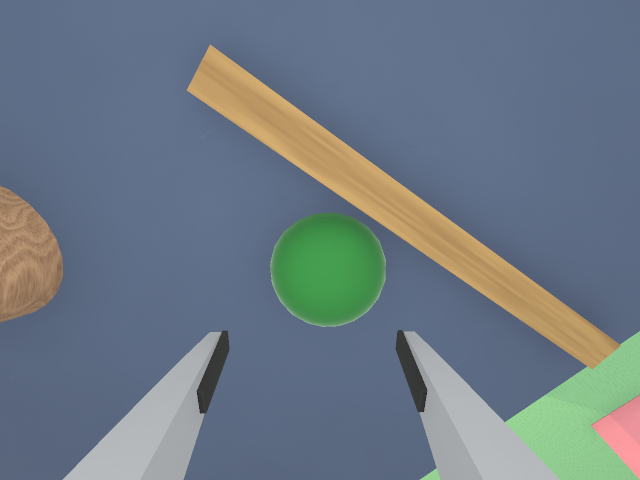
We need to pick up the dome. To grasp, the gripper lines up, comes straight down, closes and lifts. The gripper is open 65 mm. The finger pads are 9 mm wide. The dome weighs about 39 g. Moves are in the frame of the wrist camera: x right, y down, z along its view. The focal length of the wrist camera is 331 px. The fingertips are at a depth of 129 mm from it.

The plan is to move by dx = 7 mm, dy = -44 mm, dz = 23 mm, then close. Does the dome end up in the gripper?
No.

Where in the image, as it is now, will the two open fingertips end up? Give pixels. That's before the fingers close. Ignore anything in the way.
(258, 229) and (399, 229)

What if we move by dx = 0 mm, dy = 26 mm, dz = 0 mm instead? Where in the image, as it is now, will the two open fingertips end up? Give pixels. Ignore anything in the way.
(229, 405) and (396, 404)

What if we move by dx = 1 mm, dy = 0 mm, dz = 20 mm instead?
(243, 326) and (388, 326)

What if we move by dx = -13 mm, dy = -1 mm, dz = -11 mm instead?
(182, 344) and (365, 344)
